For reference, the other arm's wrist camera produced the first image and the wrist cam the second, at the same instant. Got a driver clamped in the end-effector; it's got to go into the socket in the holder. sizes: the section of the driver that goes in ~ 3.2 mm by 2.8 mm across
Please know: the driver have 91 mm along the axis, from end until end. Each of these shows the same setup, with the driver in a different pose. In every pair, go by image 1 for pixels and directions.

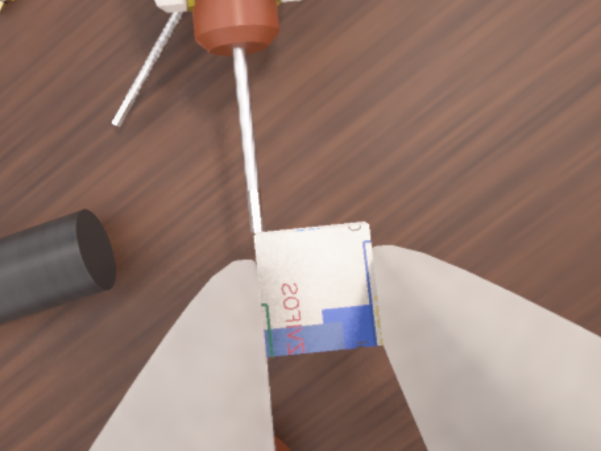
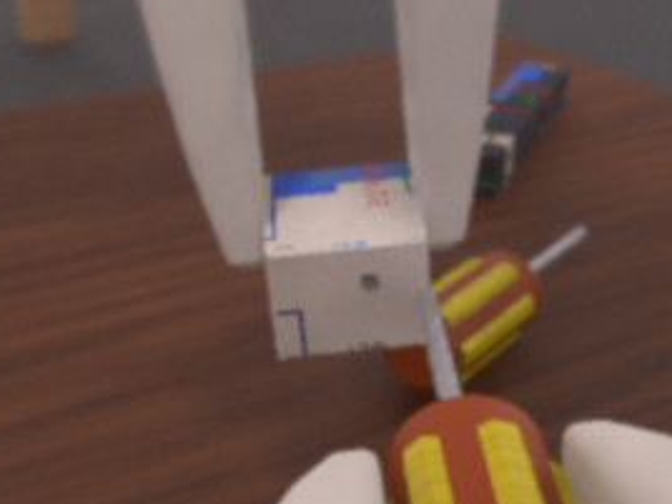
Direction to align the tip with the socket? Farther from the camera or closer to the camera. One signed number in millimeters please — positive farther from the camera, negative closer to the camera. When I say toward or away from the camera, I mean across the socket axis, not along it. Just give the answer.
-2.9

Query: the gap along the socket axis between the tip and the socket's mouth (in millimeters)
0.3

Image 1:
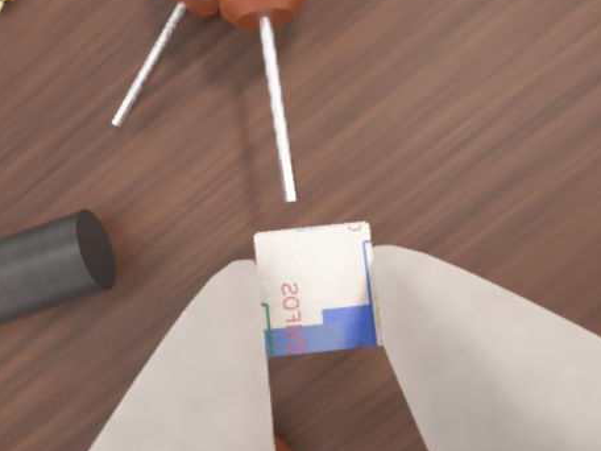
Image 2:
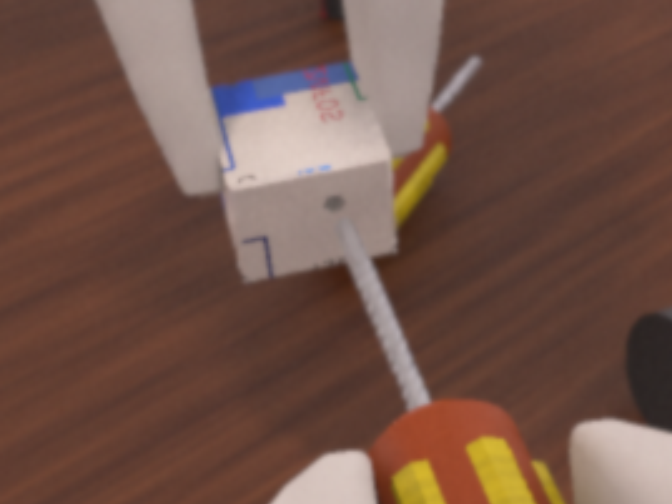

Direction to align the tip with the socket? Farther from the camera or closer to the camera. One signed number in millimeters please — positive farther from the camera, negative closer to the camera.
1.0

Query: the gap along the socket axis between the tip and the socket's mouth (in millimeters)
6.3

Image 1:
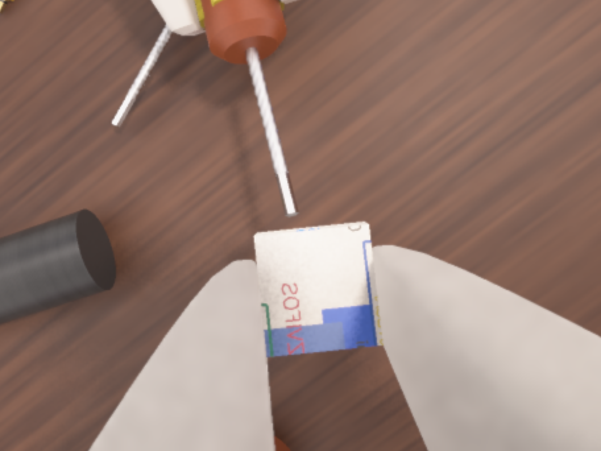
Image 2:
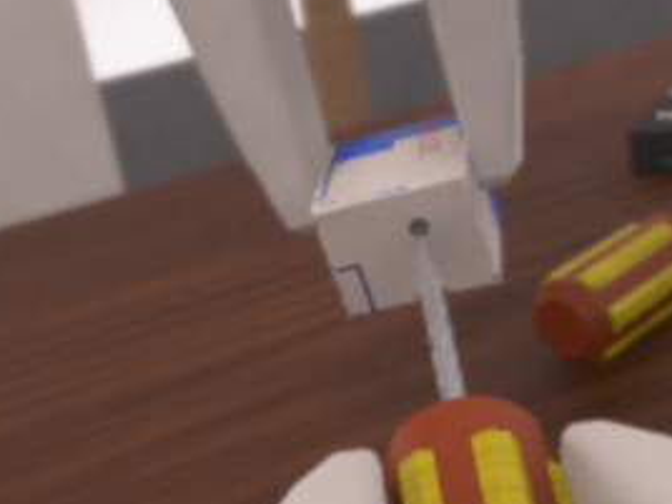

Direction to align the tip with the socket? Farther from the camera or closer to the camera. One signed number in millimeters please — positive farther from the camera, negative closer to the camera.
-1.5

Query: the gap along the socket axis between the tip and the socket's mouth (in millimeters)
3.5
